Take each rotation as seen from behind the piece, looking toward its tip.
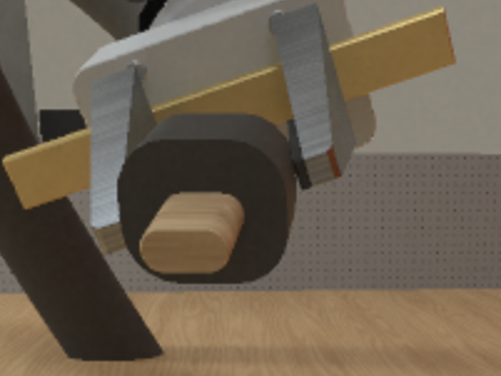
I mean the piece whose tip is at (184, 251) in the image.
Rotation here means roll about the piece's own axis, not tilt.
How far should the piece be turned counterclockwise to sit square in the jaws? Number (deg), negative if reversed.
-17
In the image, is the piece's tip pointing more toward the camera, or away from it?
Toward
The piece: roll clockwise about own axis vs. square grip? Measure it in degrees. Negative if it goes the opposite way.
-17
